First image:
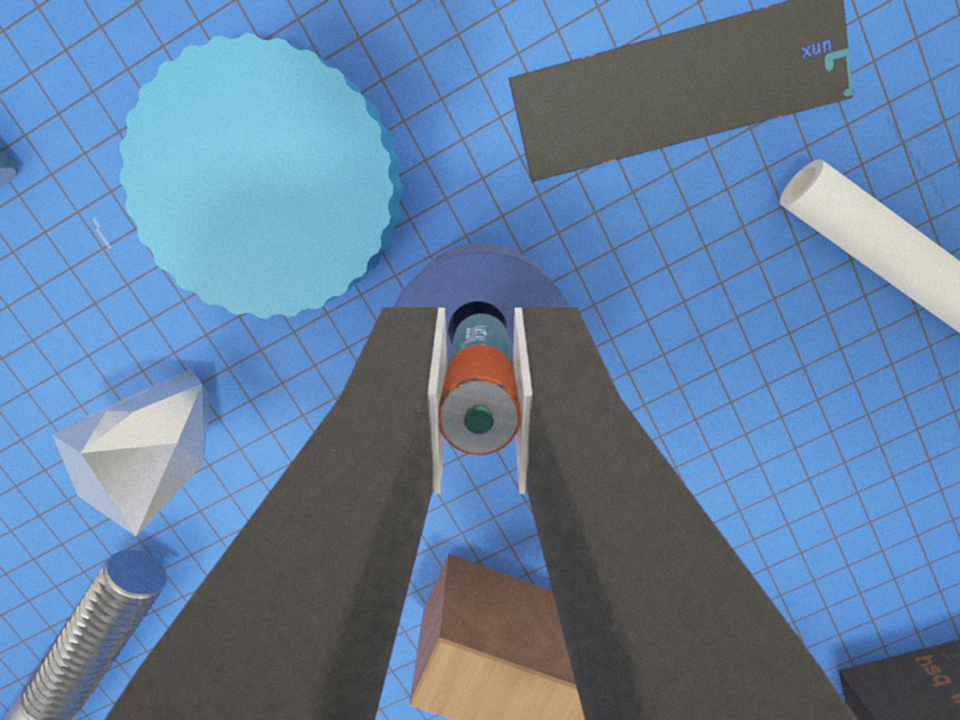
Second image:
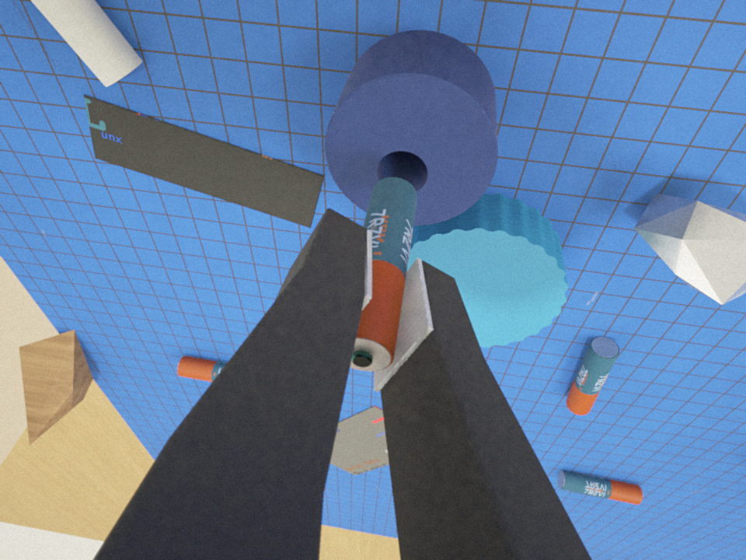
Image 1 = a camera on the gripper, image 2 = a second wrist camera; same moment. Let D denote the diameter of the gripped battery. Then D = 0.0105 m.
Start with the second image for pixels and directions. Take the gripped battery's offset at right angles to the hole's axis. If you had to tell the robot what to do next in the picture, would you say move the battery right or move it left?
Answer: I'd say move it right.

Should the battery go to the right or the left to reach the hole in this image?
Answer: The right
